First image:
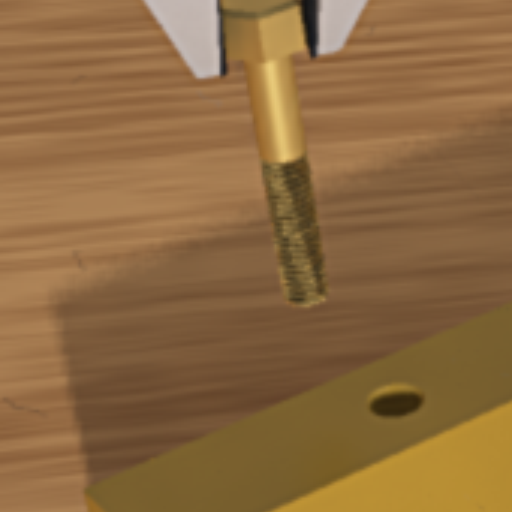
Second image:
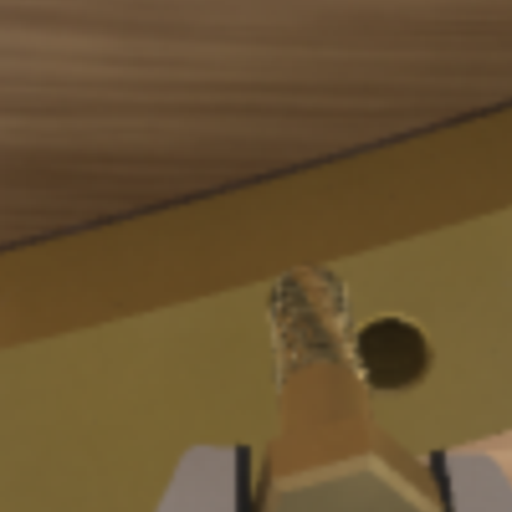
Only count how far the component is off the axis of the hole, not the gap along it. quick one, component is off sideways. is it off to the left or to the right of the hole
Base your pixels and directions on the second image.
to the left

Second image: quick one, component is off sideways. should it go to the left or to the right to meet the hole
to the right

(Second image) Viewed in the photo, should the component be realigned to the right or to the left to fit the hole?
Right

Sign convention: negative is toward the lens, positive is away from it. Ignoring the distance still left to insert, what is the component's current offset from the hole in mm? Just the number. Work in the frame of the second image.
-11

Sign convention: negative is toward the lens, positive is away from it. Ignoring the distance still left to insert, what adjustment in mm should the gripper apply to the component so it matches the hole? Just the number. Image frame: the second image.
11
